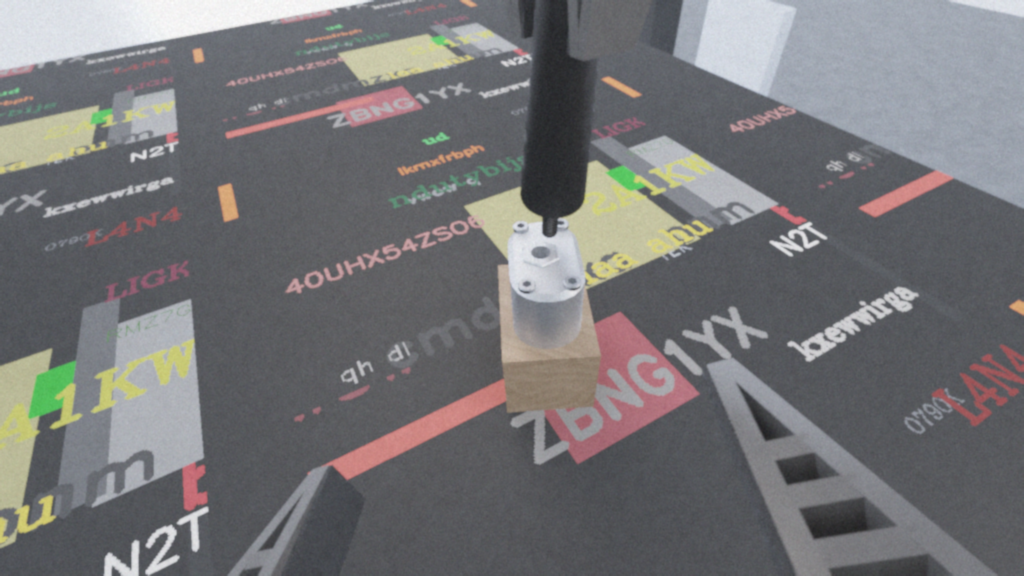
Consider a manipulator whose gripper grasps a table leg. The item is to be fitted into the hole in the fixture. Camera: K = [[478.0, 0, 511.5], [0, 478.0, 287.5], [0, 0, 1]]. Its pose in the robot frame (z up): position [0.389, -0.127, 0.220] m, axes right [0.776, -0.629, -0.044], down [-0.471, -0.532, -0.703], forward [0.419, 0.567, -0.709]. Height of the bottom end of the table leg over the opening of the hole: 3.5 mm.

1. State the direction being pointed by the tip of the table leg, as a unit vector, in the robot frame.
[0.11, 0.19, -0.98]
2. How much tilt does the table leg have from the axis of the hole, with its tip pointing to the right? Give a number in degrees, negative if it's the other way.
-3
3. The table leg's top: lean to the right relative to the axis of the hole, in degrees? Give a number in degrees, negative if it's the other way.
3
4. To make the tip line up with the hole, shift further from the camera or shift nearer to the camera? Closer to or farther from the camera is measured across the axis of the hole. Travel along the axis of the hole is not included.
nearer
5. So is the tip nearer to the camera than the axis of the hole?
no
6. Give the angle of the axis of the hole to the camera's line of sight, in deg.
49°
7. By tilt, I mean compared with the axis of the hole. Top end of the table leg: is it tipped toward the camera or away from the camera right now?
toward
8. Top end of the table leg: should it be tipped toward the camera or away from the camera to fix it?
away
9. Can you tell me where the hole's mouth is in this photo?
(540, 252)
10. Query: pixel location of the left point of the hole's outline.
(530, 252)
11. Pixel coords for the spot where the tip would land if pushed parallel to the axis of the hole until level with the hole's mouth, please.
(549, 239)
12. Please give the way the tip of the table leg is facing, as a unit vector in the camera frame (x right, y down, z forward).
[0.01, 0.54, 0.84]
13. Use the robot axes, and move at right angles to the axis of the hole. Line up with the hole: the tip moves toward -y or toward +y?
-y
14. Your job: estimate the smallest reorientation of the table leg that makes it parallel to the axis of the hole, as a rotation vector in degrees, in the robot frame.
[-11, 6, 0]
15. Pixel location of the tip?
(549, 232)
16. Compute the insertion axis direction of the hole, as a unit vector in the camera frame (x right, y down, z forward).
[0.04, 0.70, 0.71]
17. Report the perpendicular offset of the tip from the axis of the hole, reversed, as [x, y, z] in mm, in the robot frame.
[-7.1, -3.3, 0.0]
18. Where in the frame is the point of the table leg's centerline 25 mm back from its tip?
(553, 182)
